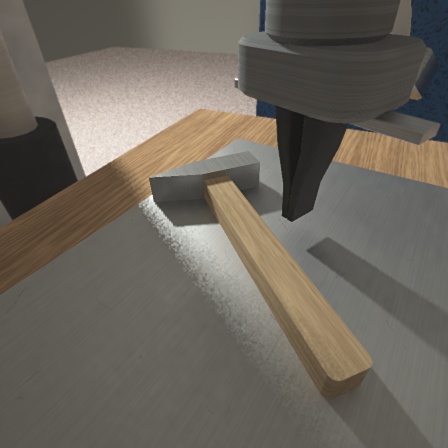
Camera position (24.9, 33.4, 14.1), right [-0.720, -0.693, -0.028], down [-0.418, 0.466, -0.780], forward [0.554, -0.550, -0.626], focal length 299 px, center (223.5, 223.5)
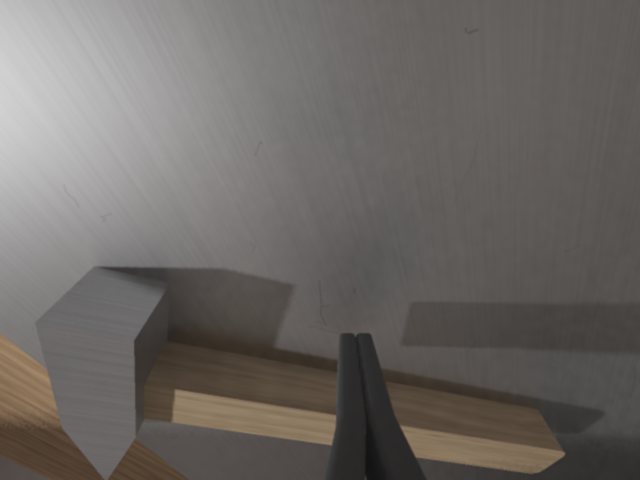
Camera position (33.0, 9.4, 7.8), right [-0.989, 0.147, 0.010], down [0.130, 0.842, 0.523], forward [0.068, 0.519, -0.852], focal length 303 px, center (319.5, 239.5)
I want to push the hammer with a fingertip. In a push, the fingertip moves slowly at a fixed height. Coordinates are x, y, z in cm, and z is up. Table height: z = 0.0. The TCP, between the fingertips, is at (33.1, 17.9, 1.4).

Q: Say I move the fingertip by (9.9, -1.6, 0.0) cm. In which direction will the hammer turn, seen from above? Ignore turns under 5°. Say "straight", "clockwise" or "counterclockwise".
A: counterclockwise

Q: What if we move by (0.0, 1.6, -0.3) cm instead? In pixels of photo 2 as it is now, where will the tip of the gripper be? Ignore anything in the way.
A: (356, 379)

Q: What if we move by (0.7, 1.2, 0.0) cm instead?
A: (337, 381)
